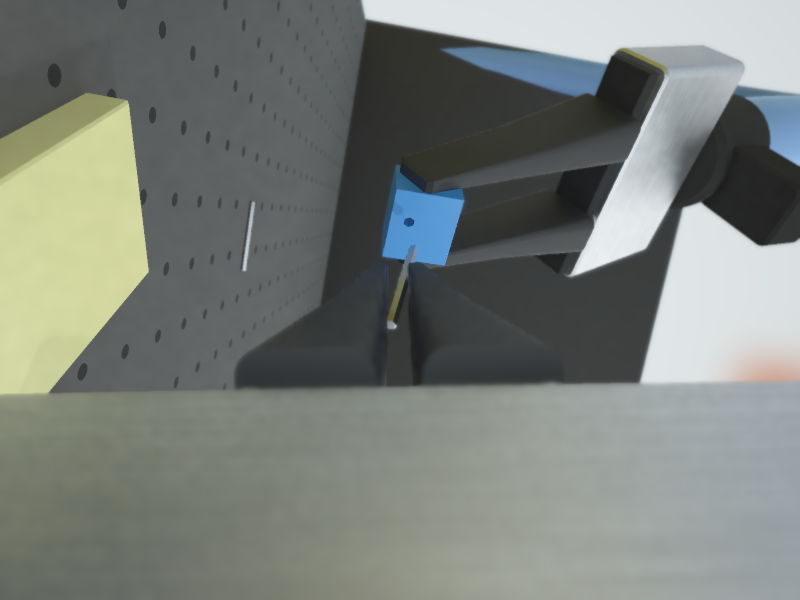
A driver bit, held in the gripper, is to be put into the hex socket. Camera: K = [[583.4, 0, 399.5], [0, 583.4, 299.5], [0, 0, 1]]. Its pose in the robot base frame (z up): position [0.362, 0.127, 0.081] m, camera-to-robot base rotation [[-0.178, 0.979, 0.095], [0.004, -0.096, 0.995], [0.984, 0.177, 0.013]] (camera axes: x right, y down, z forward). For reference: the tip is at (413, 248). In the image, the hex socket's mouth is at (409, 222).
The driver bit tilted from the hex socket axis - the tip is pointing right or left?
right
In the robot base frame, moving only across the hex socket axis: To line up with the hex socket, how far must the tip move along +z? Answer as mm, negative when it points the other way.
-1.5
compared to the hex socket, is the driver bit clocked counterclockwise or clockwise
clockwise
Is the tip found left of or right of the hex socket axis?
right
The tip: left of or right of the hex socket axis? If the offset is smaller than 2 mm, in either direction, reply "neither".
neither
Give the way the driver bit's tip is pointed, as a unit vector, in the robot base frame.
[-0.55, 0.83, 0.08]
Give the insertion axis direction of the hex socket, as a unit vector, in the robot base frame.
[-0.55, 0.82, -0.12]
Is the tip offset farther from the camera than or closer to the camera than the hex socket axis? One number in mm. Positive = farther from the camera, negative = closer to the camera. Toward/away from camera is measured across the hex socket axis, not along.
+2.6
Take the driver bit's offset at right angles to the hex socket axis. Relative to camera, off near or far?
Far
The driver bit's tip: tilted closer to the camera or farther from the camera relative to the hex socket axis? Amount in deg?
farther, 3 degrees
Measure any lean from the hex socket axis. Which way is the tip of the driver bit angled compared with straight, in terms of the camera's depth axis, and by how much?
Away from the camera, 3°
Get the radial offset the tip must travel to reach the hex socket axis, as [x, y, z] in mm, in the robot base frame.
[-1.8, -1.4, -1.5]
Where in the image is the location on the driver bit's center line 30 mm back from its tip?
(395, 309)
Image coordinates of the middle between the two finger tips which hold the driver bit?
(397, 290)
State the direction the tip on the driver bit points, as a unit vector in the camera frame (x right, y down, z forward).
[0.18, -0.60, 0.78]
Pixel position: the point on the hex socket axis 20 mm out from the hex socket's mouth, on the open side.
(410, 259)
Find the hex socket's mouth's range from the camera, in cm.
18.5 cm
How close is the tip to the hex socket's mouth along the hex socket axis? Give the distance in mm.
10.9 mm
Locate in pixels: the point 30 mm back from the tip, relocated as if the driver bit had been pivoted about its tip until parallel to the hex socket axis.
(417, 314)
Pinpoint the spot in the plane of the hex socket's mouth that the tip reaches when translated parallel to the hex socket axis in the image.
(412, 229)
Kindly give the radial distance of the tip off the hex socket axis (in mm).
2.8 mm
